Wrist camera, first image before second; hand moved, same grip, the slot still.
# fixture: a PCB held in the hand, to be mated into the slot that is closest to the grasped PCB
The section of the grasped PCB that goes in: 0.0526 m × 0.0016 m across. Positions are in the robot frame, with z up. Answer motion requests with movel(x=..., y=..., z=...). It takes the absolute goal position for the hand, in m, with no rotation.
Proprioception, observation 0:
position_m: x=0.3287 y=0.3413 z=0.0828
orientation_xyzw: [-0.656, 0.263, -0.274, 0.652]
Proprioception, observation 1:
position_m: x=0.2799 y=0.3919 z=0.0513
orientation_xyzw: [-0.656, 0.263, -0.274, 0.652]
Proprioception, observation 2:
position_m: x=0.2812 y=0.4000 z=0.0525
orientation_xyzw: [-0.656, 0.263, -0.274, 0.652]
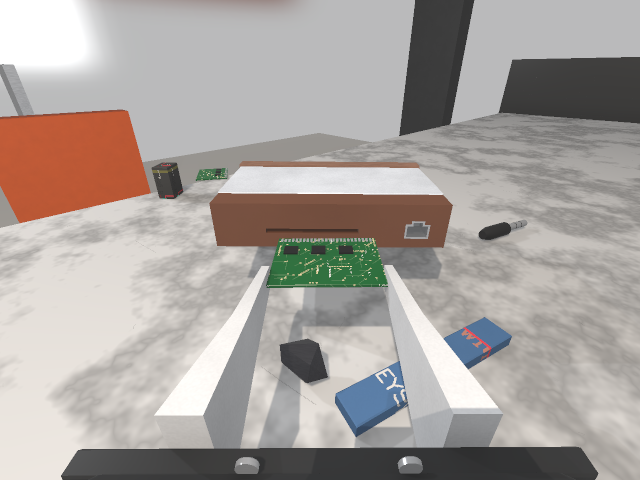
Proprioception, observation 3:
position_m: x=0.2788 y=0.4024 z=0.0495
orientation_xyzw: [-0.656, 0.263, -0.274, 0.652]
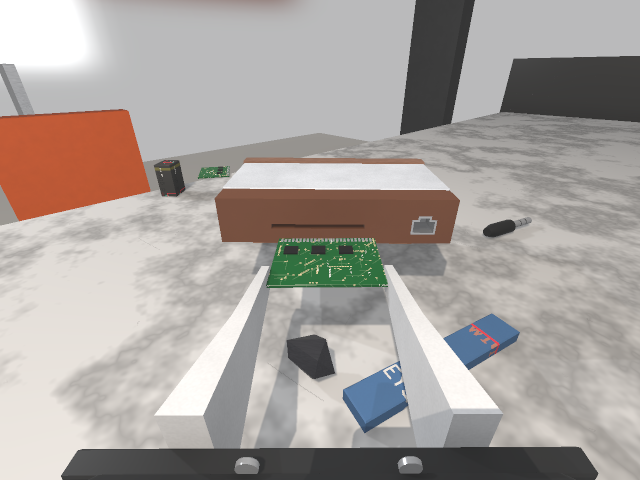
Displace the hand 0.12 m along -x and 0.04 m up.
movel(x=0.1588, y=0.4024, z=0.0895)
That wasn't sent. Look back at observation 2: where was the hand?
x=0.2812 y=0.4000 z=0.0525
